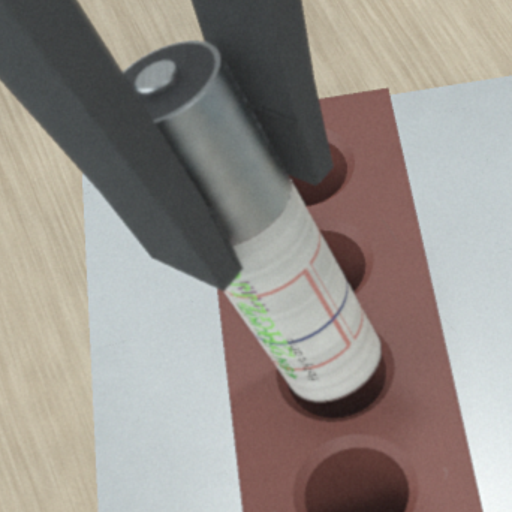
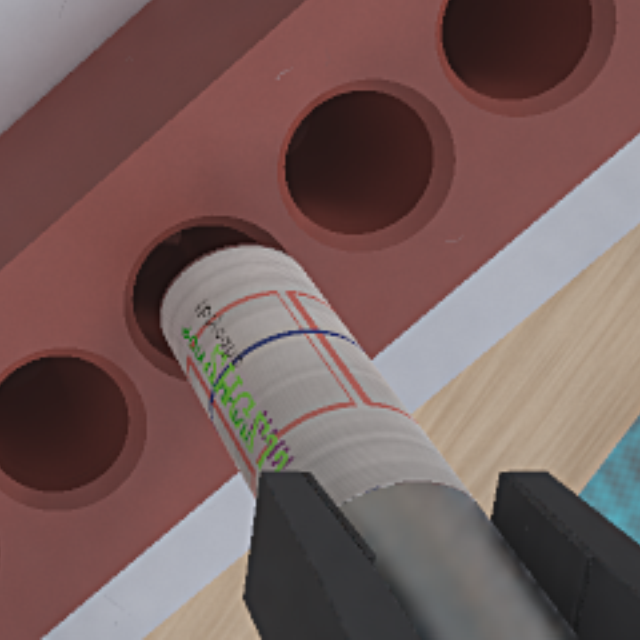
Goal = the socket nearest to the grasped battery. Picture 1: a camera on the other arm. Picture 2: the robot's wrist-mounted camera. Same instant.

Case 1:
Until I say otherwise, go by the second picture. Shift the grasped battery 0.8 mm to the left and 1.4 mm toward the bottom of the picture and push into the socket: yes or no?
No. Swing the grasped battery's back end 18° toward the top of the picture, pivoting on its tip. Then make that move, and slide it straight in.
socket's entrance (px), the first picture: x=335, y=369
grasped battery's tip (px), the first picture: x=335, y=363
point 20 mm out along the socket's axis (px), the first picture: x=321, y=317
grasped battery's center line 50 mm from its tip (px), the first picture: x=221, y=180
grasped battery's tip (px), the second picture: x=232, y=303
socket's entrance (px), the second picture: x=211, y=300
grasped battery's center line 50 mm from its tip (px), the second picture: x=419, y=592
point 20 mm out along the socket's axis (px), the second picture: x=273, y=353
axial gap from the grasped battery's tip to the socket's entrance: 5.1 mm
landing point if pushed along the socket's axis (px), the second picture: x=217, y=290
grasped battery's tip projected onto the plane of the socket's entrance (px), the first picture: x=338, y=375

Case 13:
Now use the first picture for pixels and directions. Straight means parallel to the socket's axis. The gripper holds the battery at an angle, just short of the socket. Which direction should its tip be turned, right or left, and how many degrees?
Left, 13 degrees

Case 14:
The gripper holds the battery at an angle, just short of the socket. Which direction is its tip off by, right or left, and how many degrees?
Right, 13 degrees
